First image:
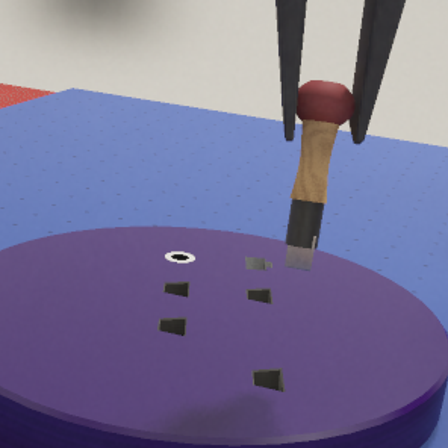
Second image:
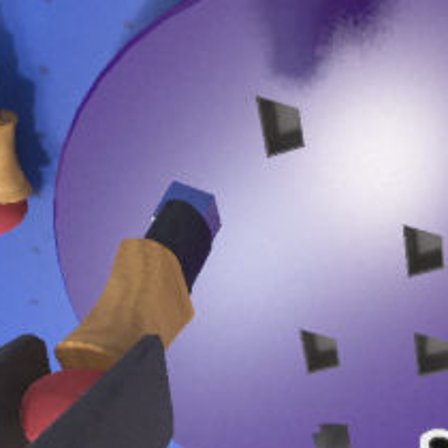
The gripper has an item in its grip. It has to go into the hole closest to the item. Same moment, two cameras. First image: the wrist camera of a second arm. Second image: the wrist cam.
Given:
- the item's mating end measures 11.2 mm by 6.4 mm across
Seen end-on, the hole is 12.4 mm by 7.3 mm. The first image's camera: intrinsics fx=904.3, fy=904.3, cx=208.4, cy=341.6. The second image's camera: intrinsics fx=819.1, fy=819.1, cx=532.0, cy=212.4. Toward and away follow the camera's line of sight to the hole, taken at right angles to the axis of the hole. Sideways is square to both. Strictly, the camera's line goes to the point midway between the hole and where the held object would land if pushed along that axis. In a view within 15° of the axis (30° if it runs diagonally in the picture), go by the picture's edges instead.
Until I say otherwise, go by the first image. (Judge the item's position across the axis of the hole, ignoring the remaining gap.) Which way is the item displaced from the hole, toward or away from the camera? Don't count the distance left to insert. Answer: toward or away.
away
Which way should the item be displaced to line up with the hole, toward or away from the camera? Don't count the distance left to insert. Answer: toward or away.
toward
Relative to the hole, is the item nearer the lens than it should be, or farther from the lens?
Farther
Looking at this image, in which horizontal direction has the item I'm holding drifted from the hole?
To the right.
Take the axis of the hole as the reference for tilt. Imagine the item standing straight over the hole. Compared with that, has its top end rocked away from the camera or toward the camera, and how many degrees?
Away from the camera, 15.3 degrees.
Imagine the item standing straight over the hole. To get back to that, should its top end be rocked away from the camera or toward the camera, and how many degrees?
Toward the camera, 15.3 degrees.
